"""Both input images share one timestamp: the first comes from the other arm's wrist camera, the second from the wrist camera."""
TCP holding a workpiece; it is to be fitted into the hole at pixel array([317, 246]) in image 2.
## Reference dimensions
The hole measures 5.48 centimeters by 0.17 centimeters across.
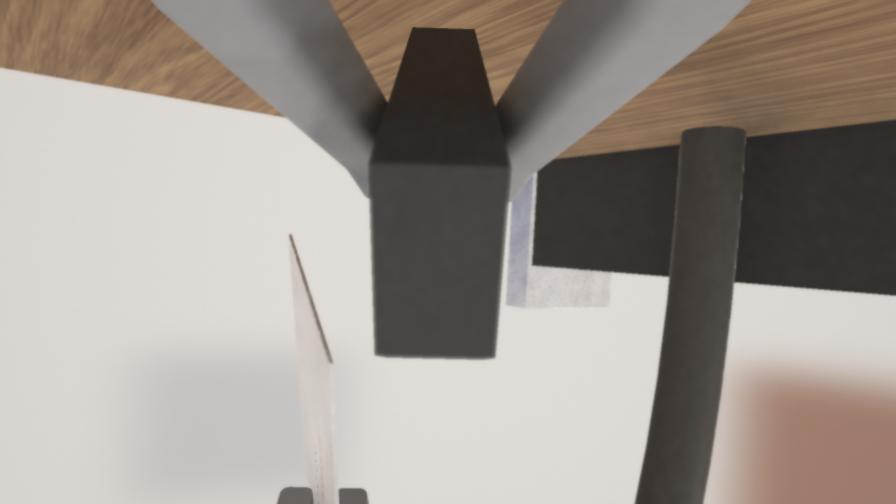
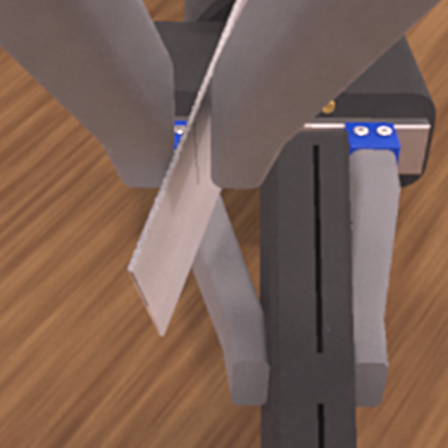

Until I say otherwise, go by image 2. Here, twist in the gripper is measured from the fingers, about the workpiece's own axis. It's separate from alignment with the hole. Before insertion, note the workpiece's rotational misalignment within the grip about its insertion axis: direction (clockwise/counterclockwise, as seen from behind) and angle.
Clockwise, 20.4°
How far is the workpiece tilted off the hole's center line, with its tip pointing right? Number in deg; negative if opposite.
1.7
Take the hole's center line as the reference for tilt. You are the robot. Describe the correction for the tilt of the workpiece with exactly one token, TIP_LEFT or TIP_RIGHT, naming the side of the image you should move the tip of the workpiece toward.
TIP_LEFT
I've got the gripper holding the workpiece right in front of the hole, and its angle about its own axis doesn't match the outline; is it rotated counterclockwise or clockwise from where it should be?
It's rotated 20.4° clockwise from where it should be.
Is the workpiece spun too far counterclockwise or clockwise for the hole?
Clockwise
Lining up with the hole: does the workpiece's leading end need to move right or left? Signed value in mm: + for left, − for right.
-30
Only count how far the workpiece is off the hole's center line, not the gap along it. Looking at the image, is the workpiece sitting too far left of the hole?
Yes
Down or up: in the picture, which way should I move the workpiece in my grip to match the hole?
down
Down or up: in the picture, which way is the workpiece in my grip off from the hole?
up
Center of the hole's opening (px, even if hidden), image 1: (444, 274)
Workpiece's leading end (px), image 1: (307, 288)
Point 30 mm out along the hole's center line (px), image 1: (440, 380)
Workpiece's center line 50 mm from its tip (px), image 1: (316, 450)
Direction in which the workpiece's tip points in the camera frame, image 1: [0.06, -0.87, -0.48]
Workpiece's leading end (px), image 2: (200, 237)
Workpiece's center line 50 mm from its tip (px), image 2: (196, 180)
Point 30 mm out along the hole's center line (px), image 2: (336, 216)
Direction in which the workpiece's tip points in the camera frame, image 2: [0.04, 0.20, 0.98]
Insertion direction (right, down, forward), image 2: [0.01, 0.22, 0.98]
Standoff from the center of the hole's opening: 4 mm
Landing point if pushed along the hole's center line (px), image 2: (200, 240)
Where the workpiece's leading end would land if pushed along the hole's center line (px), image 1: (306, 273)
